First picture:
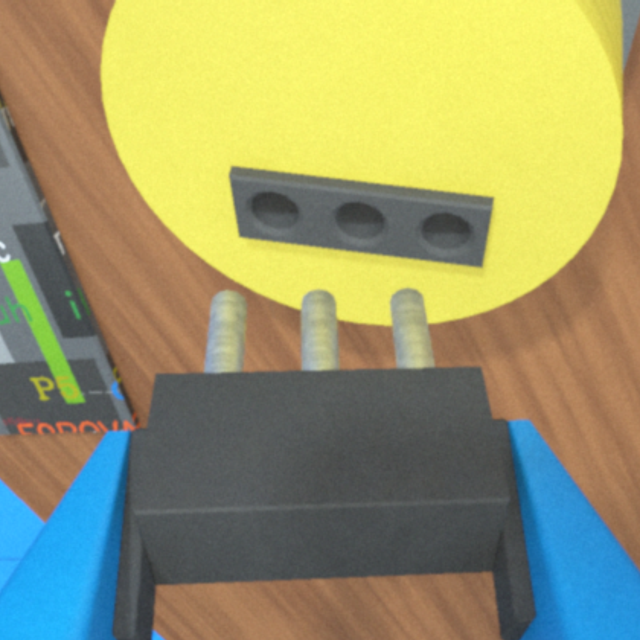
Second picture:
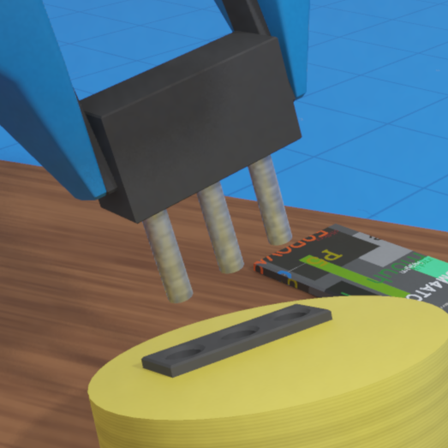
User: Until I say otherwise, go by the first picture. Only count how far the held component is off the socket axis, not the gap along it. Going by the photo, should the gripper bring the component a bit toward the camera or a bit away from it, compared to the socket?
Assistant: A bit toward the camera, 4.7 mm.
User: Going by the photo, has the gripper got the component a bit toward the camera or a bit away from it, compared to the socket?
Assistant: A bit away from the camera, 4.7 mm.
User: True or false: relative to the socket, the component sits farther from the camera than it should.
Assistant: True
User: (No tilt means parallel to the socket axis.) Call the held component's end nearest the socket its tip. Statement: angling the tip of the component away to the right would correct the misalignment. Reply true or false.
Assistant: true
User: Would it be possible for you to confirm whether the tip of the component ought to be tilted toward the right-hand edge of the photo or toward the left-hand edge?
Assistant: It ought to be tilted toward the right-hand edge.
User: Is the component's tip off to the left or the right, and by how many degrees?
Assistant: The left, 10°
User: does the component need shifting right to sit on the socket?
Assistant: yes
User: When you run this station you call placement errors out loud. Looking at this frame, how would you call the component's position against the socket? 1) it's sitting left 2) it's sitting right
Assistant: 1
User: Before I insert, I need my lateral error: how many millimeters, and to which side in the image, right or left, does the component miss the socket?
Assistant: 2.9 mm, left
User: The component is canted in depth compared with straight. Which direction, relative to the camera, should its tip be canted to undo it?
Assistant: Toward the camera
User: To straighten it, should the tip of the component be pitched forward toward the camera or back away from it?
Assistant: The tip should be pitched forward toward the camera.
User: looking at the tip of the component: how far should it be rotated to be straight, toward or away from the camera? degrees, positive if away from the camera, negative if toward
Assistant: -13°
